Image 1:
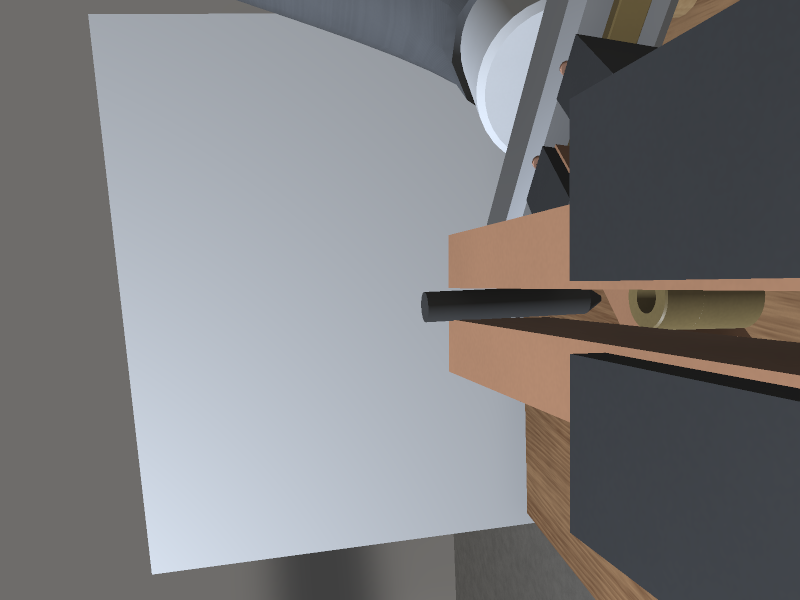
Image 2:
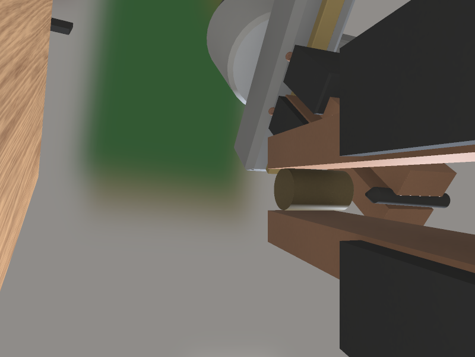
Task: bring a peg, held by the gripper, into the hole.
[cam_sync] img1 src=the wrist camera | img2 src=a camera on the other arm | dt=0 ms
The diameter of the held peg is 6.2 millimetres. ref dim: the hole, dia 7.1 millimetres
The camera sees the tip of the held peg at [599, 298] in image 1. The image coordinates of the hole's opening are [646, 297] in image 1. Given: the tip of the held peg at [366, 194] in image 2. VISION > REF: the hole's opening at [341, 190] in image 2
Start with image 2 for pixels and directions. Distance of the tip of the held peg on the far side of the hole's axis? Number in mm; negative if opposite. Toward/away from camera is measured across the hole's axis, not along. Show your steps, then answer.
Image 2: tip at [366, 194], hole at [341, 190]
Image 1: tip at [599, 298], hole at [646, 297]
Let g be the gap along the axis, d the offset away from image 2's camera, and s the offset downward in image 2
s ≈ 1.1 mm
In image 2 it looks 8.9 mm out along the axis: 0.8 g - 0.6 d = 8.9
In image 1 it looks 0.2 mm across the axis (down is positive): 0.6 d + 0.8 s = 0.2
Solving: g = 10.3 mm, d = -1.1 mm
So: -1.1
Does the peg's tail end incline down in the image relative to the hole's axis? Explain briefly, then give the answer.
Tip at [366, 194]
30 mm back along its center line: [427, 199]
If it were straight, that would be at [427, 195]
The difference has a component of 3.3 px down in the image
At about 2.52 px/mm, that's 3.3 / 2.52 = 1.3 mm
Its tail end leans asin(1.3 / 30) = 2° that way, so its tip points up in the image
So: Yes
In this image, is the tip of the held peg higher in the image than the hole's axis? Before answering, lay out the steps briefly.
Tip at [366, 194], hole at [341, 190]
Gap along the axis ≈ 10.2 mm
Pushed straight in, it lands at [343, 193]
Its miss has a component of 3.0 px down in the image
Scale that way ≈ 2.76 px/mm
Offset = 3.0 / 2.76 = 1.1 mm
So: No
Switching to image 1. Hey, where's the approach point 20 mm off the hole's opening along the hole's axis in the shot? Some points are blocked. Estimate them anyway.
[561, 298]
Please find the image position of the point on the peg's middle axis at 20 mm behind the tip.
[512, 302]
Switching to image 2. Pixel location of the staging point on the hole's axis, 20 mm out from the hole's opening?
[385, 191]
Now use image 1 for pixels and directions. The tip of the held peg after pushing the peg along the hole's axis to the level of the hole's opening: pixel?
[641, 298]
